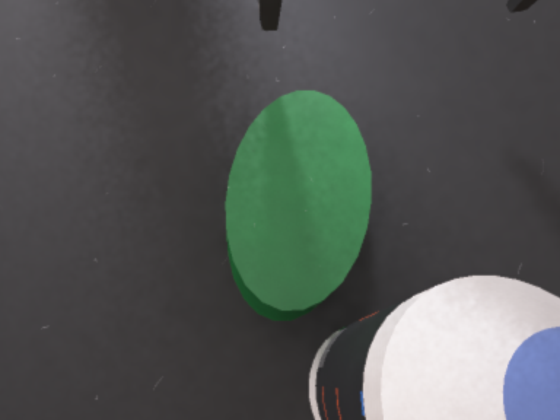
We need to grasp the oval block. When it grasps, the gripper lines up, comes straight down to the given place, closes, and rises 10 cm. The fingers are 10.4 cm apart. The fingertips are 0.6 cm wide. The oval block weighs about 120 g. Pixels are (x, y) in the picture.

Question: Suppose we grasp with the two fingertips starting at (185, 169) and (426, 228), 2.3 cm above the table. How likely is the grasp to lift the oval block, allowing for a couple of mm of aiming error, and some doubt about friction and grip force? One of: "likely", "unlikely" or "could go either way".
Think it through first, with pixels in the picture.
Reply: Way in: clear.
The fingers overlap it by 0.7 cm from their tips.
Width at the pads: 5.8 cm
Once gripped, the pads press on it head-on.
Weight: about 120 g
Center of mass: (294, 201), 0.3 cm horizontally from the middle of where it's gripped
The pads can hold that.
Answer: likely
